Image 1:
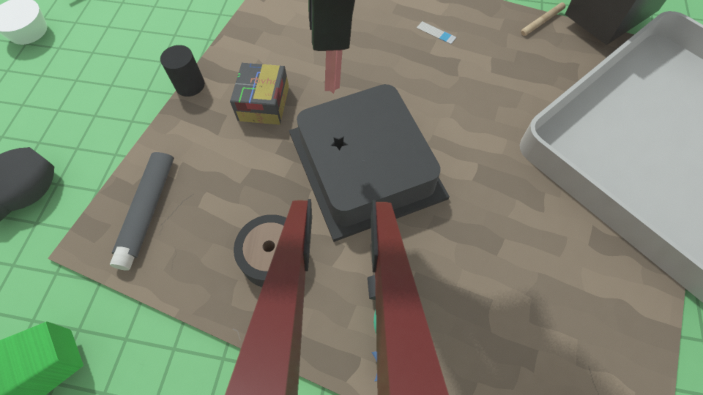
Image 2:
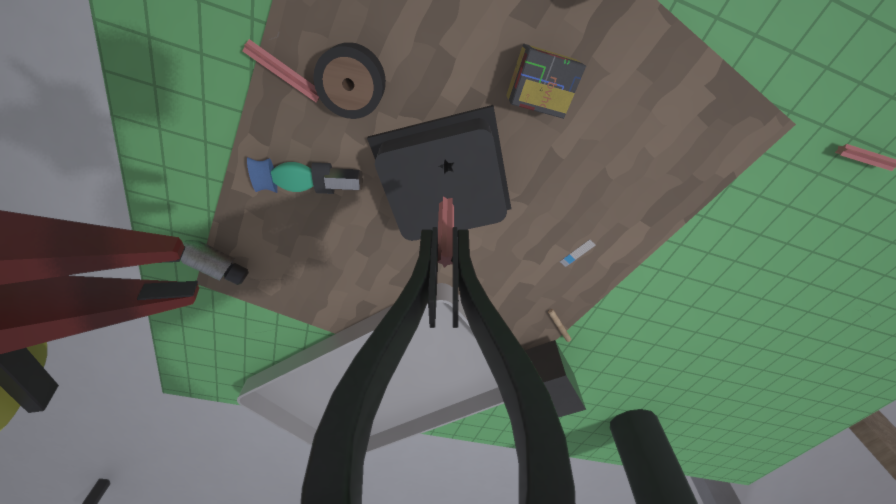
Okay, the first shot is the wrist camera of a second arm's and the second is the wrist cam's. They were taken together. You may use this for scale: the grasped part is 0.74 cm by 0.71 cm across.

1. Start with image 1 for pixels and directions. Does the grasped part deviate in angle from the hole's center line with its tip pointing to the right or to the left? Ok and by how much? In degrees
5° left

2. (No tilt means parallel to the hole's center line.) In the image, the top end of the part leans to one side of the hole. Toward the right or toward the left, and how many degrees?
Toward the right, 5°

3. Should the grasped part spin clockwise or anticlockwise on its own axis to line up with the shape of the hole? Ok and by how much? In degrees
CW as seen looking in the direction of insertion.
13° clockwise

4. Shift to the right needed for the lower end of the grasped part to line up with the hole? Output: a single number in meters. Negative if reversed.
0.0018
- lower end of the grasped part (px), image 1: (331, 87)
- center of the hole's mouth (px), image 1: (339, 142)
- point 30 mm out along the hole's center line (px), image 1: (336, 110)
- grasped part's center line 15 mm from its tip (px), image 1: (332, 65)
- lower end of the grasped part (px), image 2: (446, 202)
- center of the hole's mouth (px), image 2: (446, 167)
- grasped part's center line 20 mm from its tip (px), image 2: (446, 226)
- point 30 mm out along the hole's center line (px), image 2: (447, 189)
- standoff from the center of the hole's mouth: 0.0478 m
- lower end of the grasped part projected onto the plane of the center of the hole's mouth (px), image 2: (446, 164)
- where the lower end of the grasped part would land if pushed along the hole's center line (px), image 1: (336, 143)

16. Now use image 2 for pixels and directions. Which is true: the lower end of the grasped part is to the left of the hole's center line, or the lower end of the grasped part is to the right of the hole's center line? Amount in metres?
0.0003 m left

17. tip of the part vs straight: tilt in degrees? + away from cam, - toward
-5°
